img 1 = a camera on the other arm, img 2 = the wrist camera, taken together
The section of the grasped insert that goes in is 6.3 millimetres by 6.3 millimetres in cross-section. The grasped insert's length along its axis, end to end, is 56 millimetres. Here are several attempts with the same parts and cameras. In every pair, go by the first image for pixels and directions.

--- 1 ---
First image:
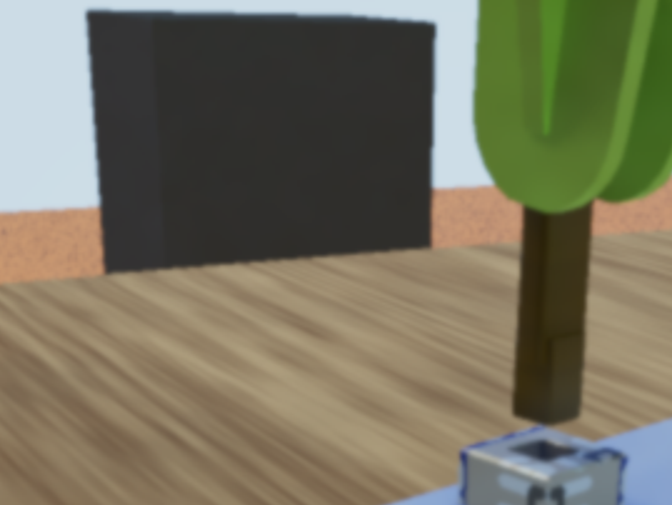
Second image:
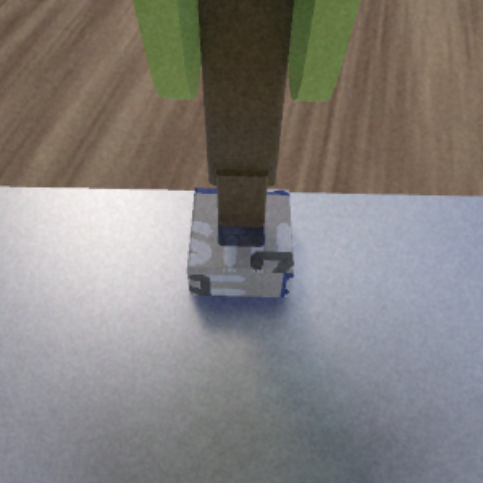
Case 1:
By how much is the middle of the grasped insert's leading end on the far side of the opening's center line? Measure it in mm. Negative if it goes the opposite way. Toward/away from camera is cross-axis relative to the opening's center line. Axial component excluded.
0.0

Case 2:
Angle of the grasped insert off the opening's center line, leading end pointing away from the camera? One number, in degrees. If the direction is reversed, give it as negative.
0

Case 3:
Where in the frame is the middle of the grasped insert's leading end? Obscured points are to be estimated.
x=546, y=417

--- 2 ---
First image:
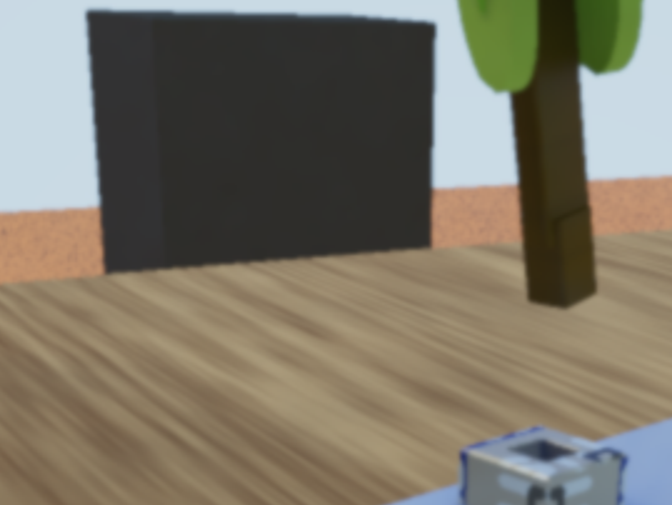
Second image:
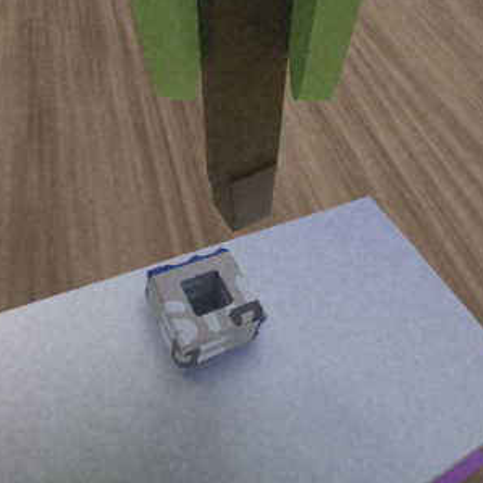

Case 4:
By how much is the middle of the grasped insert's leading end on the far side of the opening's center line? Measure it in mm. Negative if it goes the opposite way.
+3.1

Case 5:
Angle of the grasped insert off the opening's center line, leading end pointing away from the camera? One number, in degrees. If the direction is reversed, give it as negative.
+8

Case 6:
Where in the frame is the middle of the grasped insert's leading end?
x=562, y=298

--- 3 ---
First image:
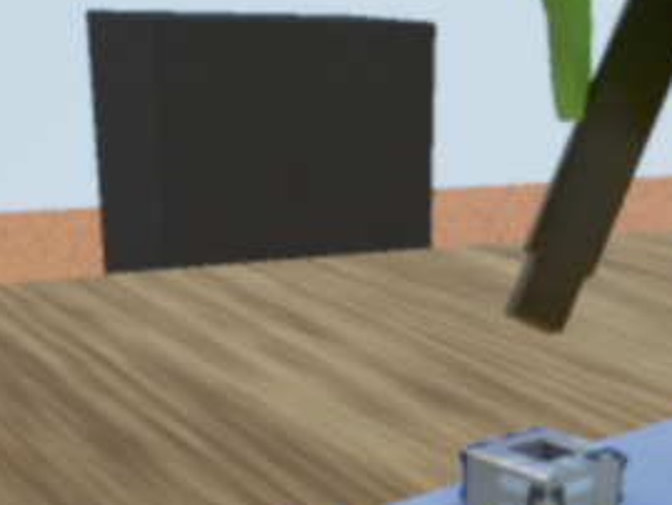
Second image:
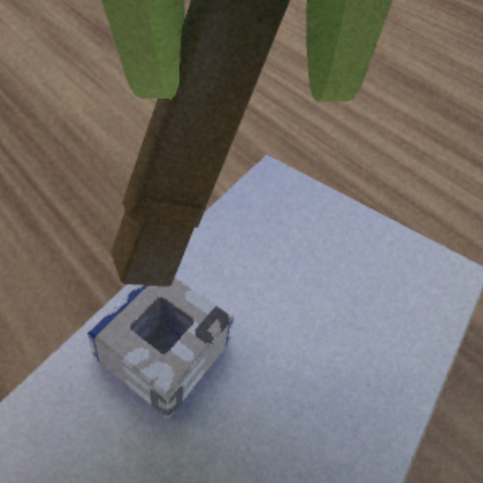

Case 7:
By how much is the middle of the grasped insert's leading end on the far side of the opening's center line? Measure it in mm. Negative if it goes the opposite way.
-2.1

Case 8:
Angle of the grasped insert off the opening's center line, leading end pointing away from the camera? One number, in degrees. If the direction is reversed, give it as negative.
-22

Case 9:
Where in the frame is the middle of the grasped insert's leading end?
x=532, y=323

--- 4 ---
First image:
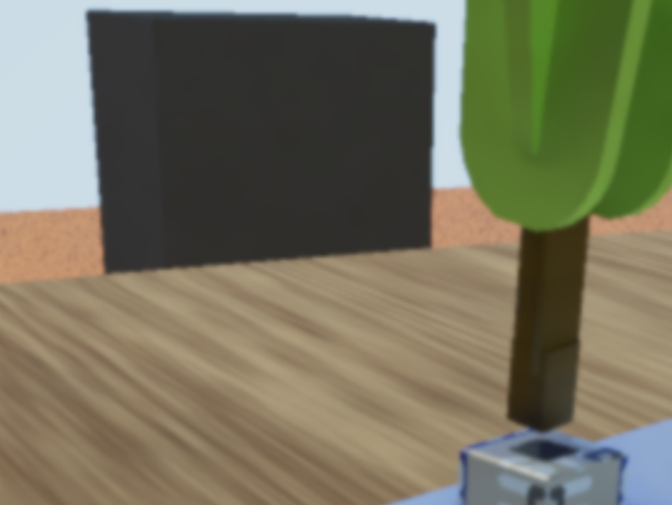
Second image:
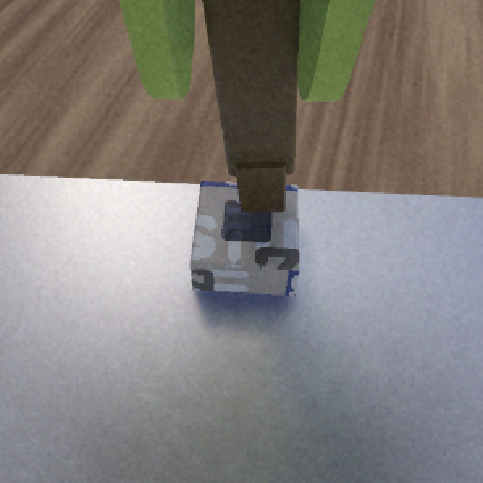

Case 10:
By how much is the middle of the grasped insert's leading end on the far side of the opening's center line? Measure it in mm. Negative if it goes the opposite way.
+3.4

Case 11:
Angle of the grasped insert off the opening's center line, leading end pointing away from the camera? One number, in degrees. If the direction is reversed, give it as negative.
+7

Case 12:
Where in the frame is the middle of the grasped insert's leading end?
x=539, y=420
